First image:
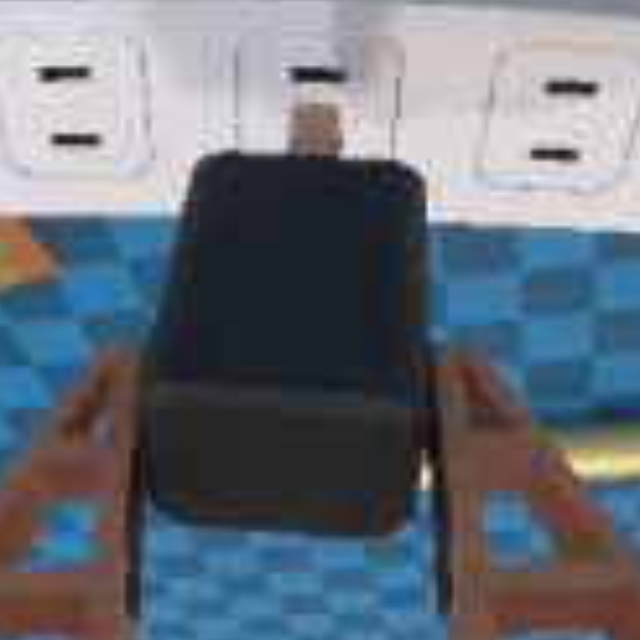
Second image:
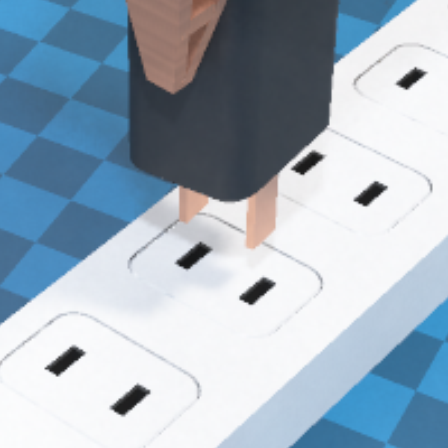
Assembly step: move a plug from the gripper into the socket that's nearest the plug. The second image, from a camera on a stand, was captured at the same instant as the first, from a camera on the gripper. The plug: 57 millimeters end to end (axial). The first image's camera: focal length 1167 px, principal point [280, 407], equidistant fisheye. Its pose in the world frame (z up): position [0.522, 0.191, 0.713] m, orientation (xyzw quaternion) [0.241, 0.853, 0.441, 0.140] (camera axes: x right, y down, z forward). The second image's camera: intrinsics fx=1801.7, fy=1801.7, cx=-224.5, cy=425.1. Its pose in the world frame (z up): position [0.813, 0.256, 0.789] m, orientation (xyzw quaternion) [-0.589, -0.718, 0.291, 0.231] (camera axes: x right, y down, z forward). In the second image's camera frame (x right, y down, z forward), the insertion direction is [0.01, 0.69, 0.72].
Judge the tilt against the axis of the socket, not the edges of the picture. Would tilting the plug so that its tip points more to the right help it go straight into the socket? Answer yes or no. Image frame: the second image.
no

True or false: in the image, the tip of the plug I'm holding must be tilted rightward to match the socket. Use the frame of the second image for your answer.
False
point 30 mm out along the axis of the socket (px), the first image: [316, 268]
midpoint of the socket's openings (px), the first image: [317, 110]
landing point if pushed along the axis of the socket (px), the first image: [317, 102]

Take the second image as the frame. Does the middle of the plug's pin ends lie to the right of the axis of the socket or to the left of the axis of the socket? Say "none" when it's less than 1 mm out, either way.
left

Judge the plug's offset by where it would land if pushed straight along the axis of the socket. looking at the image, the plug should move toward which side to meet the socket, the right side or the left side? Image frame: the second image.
the right side
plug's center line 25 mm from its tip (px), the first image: [302, 266]
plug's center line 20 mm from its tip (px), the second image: [229, 125]
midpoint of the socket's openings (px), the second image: [225, 273]
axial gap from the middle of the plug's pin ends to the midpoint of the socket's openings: 9.2 mm
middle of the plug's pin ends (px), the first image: [317, 146]
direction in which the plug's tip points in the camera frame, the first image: [0.09, -0.74, 0.67]

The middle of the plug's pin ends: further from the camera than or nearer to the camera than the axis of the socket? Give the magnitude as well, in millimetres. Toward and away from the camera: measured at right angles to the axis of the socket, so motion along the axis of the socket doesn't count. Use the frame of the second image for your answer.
0.6 mm further
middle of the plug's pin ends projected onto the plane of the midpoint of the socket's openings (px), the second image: [217, 269]
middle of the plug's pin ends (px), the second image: [226, 226]
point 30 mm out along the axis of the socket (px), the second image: [258, 127]

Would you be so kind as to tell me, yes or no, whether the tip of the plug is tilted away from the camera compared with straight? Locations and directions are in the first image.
Yes

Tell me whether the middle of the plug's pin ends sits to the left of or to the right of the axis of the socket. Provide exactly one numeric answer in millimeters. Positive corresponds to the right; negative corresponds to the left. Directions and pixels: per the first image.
-0.1
